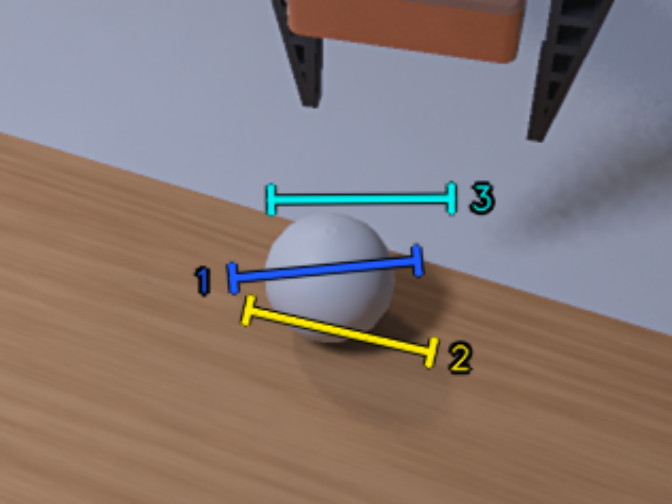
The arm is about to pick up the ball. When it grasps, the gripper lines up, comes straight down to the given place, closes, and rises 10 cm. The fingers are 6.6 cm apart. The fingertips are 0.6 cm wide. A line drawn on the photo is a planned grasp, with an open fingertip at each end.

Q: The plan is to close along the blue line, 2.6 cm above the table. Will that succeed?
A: Yes.
